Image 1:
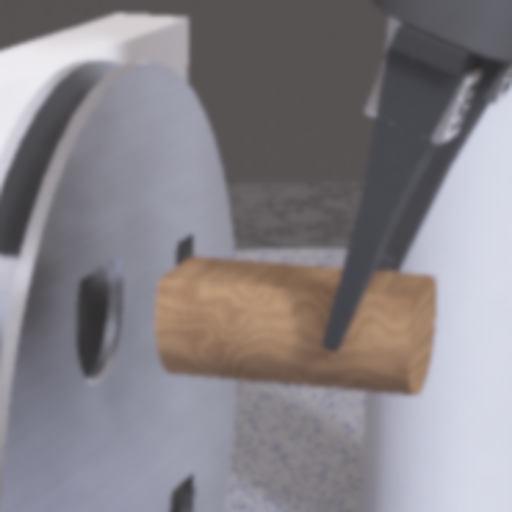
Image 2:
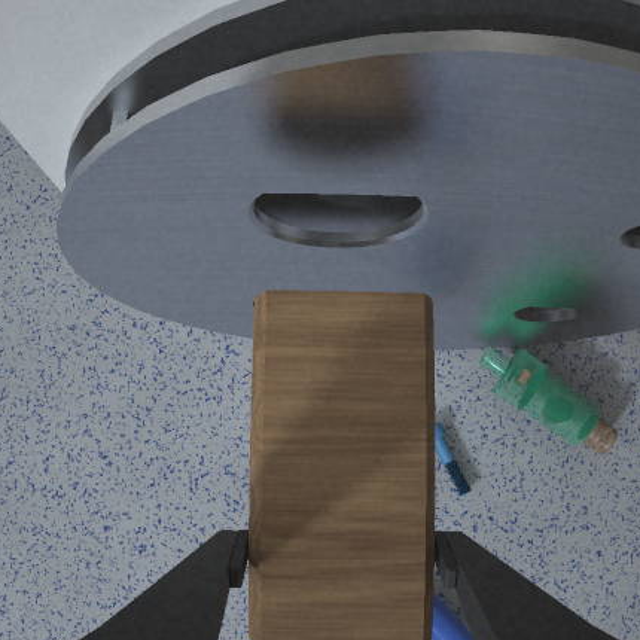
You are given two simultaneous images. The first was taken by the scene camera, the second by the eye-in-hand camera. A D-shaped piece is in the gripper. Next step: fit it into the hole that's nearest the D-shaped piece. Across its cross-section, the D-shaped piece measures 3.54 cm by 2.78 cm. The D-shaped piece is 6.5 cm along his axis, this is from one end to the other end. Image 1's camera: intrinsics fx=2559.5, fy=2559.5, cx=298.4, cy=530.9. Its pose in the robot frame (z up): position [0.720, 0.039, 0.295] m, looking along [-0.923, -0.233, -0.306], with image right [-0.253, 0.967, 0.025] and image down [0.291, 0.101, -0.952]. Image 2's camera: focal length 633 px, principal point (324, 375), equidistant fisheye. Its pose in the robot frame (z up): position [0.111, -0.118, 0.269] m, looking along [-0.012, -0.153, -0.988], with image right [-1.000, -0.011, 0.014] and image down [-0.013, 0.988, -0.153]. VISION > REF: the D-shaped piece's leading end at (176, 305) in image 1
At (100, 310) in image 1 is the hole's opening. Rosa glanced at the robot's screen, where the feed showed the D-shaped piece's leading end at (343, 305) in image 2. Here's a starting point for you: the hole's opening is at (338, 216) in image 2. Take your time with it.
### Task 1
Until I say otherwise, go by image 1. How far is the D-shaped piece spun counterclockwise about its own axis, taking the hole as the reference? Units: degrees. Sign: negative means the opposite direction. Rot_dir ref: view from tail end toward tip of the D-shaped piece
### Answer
0
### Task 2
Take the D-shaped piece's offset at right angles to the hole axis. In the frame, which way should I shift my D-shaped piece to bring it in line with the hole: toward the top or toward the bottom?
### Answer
bottom
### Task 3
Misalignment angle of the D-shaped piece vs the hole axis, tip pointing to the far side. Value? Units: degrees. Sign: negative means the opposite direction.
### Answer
0
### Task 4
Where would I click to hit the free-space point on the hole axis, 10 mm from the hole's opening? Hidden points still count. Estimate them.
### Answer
(136, 313)
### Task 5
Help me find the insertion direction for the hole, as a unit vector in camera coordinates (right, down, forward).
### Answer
[-0.97, -0.10, 0.23]
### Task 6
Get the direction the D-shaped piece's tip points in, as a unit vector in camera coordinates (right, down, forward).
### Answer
[-0.97, -0.10, 0.23]
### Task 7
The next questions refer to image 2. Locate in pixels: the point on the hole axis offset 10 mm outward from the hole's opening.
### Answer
(338, 261)
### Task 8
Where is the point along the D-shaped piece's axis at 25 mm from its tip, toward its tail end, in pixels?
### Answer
(342, 432)
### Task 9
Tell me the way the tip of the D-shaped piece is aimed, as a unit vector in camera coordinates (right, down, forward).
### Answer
[0.01, -0.99, 0.15]
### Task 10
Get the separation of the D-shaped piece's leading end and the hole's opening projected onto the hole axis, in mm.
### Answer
20
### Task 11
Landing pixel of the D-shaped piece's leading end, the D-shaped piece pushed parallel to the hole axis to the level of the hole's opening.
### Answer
(343, 211)
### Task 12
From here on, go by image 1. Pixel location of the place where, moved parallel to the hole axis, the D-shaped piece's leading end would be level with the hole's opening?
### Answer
(101, 299)
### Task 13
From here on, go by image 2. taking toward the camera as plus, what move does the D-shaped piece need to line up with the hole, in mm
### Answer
-3 mm
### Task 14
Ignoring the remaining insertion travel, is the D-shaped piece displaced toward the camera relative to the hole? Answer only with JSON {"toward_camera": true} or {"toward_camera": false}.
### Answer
{"toward_camera": true}
